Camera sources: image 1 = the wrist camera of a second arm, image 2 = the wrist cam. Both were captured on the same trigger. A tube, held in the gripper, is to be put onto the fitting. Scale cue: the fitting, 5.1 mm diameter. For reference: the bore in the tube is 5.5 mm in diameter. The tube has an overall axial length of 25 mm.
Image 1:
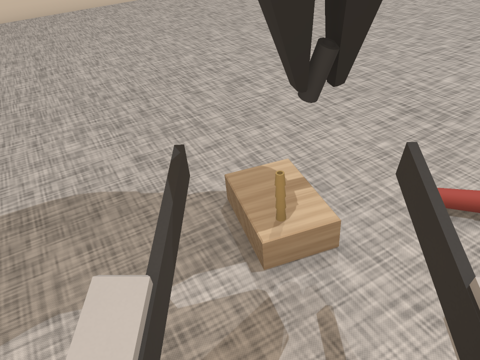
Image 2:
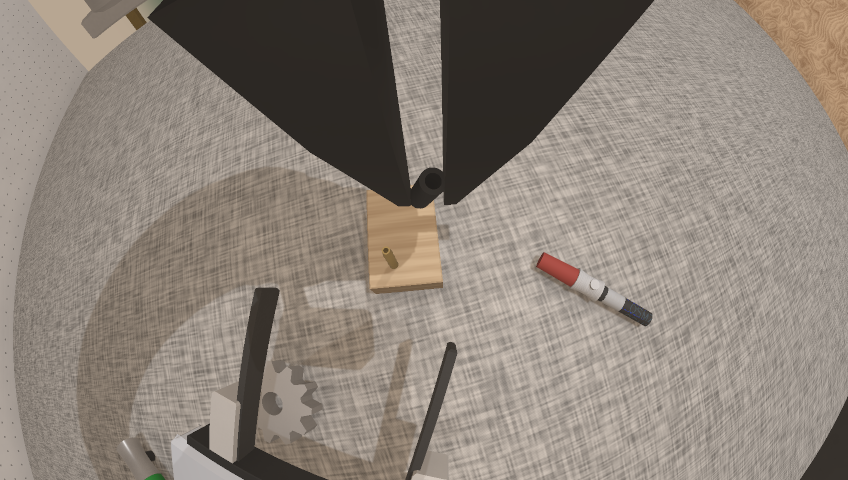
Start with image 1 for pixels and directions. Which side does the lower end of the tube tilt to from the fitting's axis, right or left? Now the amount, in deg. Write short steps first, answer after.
Lower end at [307, 96]
20 mm back along its center line: [324, 55]
If it were straight, that would be at [308, 51]
The difference has a component of 15.4 px right
At about 2.5 px/mm, that's 15.4 / 2.5 = 6.2 mm
Its back end leans asin(6.2 / 20) = 18° that way, so its lower end points left
=> 18 deg left

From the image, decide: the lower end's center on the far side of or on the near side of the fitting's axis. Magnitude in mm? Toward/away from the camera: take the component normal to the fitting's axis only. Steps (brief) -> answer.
Image 1: lower end at [307, 96], fitting at [279, 172]
Image 2: lower end at [419, 197], fitting at [385, 250]
Let g be the gap along the axis, d the offset away from image 1's camera, and s the offset to the right in image 1
s ≈ 12.1 mm
In image 1 it looks 33.0 mm out along the axis: 0.83 g + 0.56 d - 0.02 s = 33.0
In image 2 it looks 21.6 mm across the axis (right is positive): 0.76 d + 0.65 s = 21.6
Solving: g = 27.9 mm, d = 18.1 mm
=> 18.1 mm to the far side

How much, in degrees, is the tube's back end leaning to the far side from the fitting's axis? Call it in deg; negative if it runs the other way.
-9

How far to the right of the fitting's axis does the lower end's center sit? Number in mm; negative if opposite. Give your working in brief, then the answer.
Lower end at [307, 96], fitting at [279, 172]
Gap along the axis ≈ 27.9 mm
Pushed straight on, it lands at [306, 151]
Its miss has a component of 26.5 px right
Scale that way ≈ 2.18 px/mm
Offset = 26.5 / 2.18 = 12.2 mm
=> 12.2
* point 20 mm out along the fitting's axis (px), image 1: [278, 133]
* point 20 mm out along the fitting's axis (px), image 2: [377, 235]
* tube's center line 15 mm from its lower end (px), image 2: [426, 188]
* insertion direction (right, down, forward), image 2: [0.05, 0.33, 0.94]
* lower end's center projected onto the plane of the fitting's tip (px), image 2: [423, 223]

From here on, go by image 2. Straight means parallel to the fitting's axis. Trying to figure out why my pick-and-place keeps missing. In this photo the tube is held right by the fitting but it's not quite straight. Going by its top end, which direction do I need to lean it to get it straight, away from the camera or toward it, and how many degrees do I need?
Away from the camera, 18°

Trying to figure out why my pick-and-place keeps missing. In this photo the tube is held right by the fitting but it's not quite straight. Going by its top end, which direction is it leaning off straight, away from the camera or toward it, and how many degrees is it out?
Toward the camera, 18°
